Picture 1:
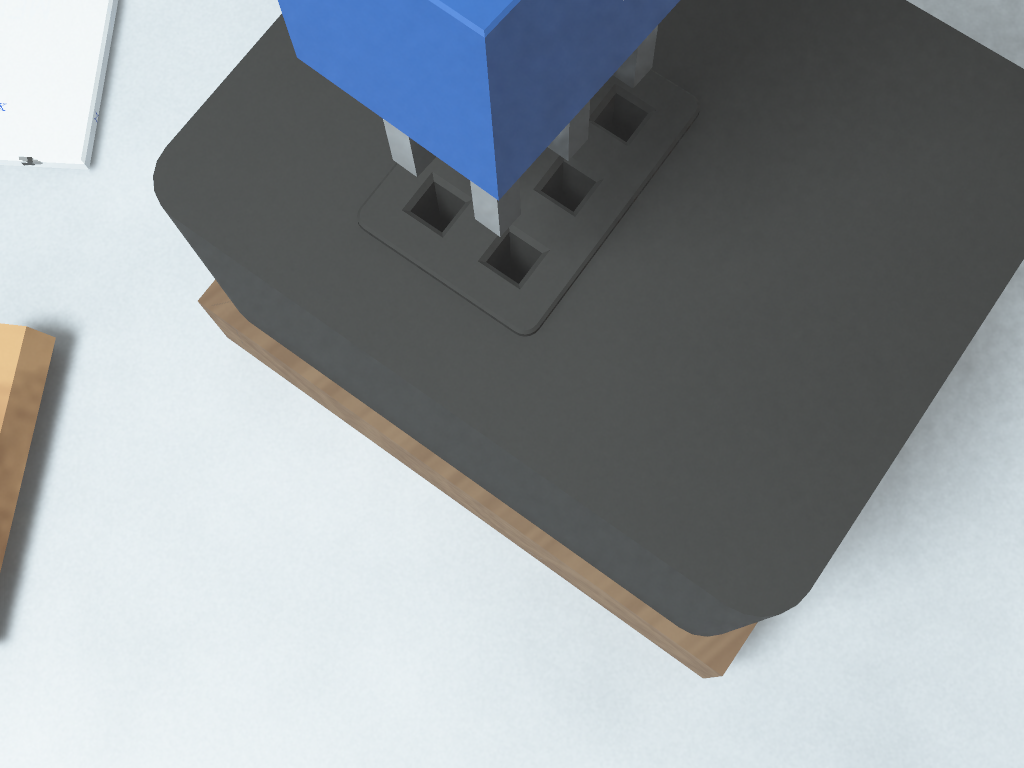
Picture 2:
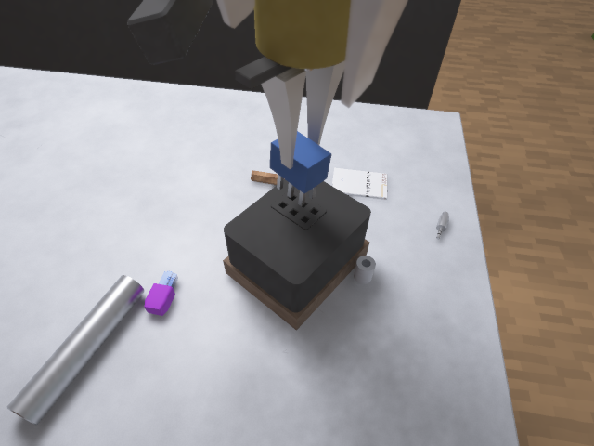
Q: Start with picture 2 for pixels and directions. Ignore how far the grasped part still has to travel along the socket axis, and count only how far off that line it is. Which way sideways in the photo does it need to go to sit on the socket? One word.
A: right
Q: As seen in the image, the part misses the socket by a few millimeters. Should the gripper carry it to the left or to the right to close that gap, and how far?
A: To the right, 2.8 mm
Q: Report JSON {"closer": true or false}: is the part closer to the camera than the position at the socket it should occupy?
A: {"closer": false}
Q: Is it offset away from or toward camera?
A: Away
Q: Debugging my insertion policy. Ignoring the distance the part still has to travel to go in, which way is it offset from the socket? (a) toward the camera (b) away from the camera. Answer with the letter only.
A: b
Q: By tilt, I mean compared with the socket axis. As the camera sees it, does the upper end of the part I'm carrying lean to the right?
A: Yes
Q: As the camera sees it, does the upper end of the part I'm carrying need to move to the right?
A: No
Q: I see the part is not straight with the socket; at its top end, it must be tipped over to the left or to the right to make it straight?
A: It must be tipped to the left.
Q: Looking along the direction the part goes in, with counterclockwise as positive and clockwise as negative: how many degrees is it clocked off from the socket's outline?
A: -3°
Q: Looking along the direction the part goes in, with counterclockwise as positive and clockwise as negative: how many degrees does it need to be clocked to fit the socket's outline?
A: 3°
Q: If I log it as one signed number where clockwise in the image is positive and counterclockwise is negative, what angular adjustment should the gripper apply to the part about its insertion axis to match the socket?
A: -3°
